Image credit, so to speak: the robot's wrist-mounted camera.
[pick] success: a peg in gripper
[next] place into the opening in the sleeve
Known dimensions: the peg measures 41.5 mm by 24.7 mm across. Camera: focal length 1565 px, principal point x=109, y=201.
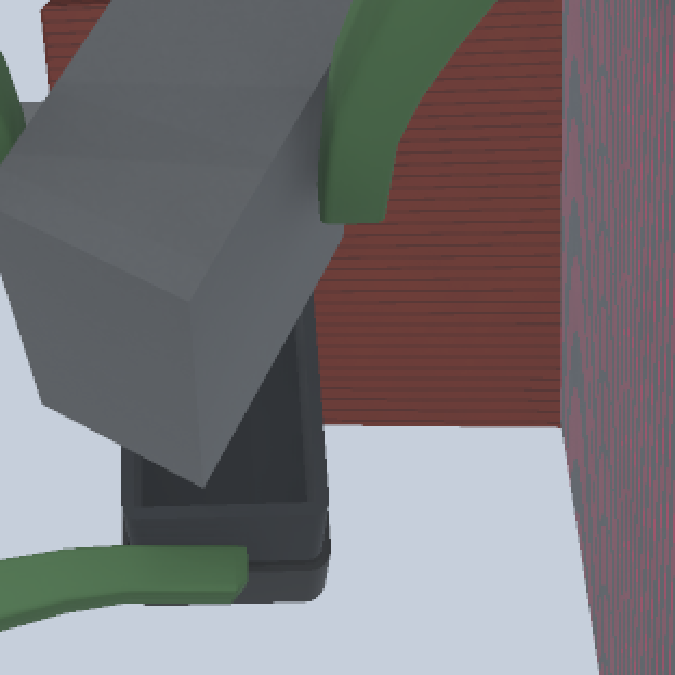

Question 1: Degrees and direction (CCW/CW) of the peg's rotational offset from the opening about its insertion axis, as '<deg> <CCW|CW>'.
30 CW
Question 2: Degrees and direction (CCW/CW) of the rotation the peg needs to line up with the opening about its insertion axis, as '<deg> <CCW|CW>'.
30 CCW
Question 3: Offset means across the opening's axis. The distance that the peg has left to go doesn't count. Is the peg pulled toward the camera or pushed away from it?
pulled
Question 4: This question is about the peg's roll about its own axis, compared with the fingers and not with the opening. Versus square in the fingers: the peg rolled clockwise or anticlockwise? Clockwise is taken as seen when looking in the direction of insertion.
clockwise
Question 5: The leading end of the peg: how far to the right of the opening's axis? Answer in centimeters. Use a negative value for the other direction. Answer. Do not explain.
-0.31
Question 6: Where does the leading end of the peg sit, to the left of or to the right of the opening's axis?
left
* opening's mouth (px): x=219, y=366
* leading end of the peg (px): x=195, y=319
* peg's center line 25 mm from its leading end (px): x=189, y=236
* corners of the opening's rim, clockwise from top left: x=130, y=243, x=297, y=237, x=316, y=502, x=134, y=507
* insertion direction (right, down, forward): [0.07, 0.48, 0.87]
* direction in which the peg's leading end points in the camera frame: [0.08, 0.47, 0.88]
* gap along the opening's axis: 2.30 cm
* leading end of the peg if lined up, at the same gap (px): x=217, y=302
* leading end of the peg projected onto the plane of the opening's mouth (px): x=199, y=382
